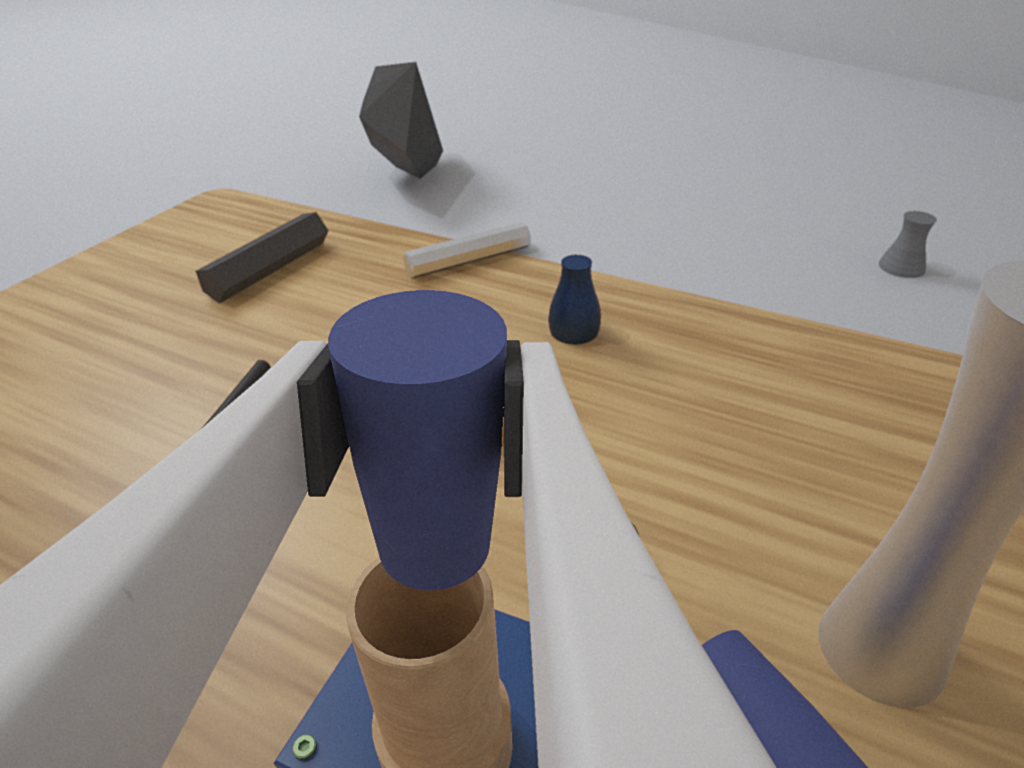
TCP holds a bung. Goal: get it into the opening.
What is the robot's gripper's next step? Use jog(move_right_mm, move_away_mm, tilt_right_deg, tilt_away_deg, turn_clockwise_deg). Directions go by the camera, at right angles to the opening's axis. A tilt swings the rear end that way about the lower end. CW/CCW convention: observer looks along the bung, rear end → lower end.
jog(-4.2, -1.9, -3, -2, 0)

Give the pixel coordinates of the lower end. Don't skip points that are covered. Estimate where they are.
(434, 544)

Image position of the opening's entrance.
(419, 598)

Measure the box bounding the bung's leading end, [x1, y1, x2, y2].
[379, 504, 489, 590]

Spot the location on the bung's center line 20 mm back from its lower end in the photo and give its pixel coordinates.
(428, 461)

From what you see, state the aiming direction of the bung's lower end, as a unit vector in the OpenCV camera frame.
[-0.01, 0.81, 0.59]

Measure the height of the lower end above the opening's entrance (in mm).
12 mm

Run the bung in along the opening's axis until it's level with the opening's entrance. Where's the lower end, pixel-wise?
(440, 585)
